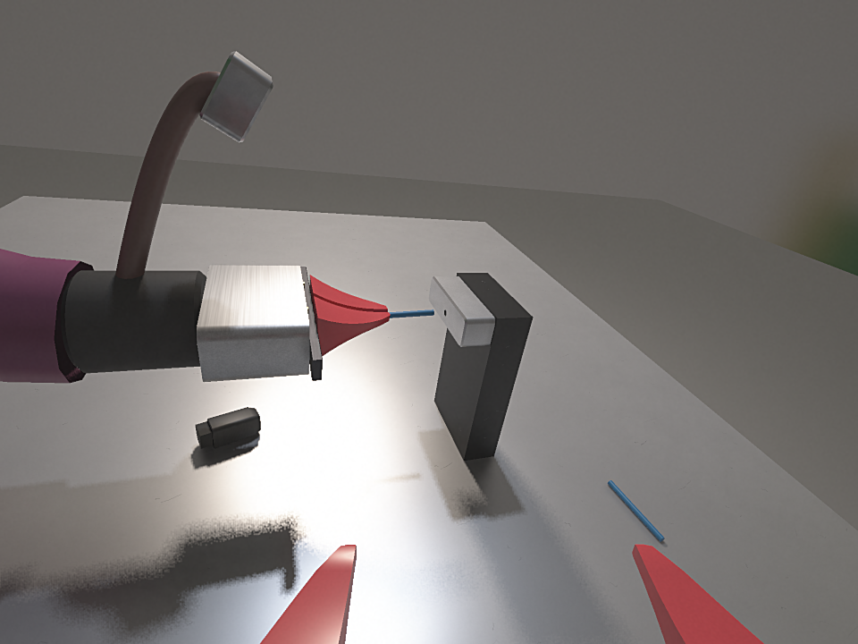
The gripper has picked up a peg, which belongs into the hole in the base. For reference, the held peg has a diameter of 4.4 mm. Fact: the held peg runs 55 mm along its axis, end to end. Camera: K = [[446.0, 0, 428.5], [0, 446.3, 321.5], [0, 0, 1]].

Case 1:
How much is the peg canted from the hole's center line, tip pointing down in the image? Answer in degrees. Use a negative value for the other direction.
-1.9
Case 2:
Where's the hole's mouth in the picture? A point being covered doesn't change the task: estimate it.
(445, 312)
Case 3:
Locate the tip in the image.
(433, 312)
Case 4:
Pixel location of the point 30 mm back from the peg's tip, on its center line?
(394, 315)
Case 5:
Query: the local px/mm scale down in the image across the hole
1.3
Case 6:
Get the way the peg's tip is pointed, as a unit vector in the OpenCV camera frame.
[0.95, -0.07, 0.30]
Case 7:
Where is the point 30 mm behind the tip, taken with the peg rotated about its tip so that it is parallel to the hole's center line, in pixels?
(394, 313)
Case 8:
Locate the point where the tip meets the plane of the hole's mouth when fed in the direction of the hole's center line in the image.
(445, 312)
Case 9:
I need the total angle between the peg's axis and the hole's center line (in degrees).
2.5 degrees
